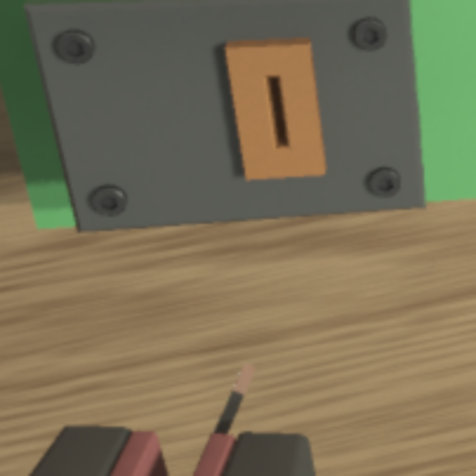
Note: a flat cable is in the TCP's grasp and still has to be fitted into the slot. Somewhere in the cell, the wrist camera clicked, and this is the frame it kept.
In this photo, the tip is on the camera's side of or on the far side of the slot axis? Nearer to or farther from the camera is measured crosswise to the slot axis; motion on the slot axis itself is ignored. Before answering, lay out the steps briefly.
Tip at (235, 396), slot at (277, 113)
Gap along the axis ≈ 54.5 mm
Pushed straight in, it lands at (272, 164)
Its miss has a component of 51.1 px away from the camera
Scale that way ≈ 6.48 px/mm
Offset = 51.1 / 6.48 = 7.9 mm
Final answer: Far side

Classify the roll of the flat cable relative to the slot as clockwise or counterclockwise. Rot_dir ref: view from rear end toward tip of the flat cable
Clockwise

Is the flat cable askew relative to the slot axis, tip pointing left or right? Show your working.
Tip at (235, 396)
10 mm back along its center line: (205, 467)
If it were straight, that would be at (226, 457)
The difference has a component of 19.1 px left
At about 10.81 px/mm, that's 19.1 / 10.81 = 1.8 mm
Its rear end leans asin(1.8 / 10) = 10° that way, so its tip points right
Final answer: Right
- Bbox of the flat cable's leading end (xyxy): [216, 363, 256, 428]
